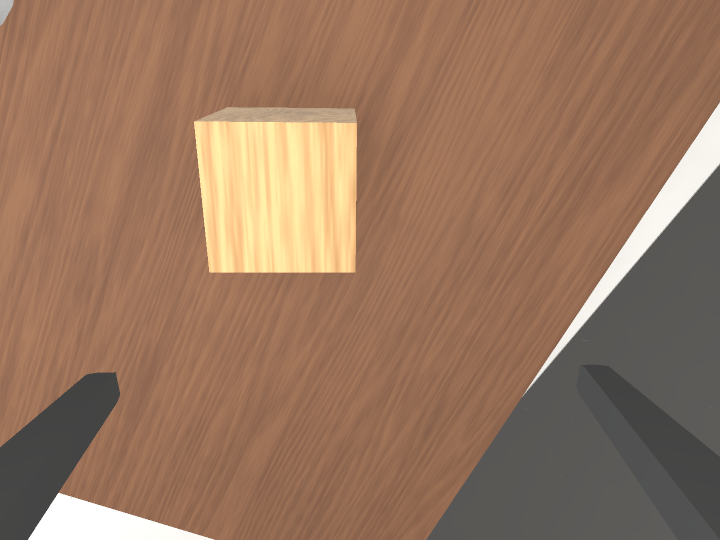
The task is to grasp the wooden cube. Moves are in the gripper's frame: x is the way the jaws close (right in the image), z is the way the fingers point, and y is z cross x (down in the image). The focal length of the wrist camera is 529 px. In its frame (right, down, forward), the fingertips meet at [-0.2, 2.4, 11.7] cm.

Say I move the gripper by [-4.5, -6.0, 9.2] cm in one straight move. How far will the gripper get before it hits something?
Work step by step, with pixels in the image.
Path of the gripper's tip: [350, 379] to [214, 78]
Height above the table: 14.9 cm to 5.7 cm
Nothing is in the way.
Answer: All the way

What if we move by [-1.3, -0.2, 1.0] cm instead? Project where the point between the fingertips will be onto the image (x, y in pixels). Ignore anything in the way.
[294, 348]

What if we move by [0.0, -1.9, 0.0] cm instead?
[349, 300]

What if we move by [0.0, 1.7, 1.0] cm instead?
[350, 415]
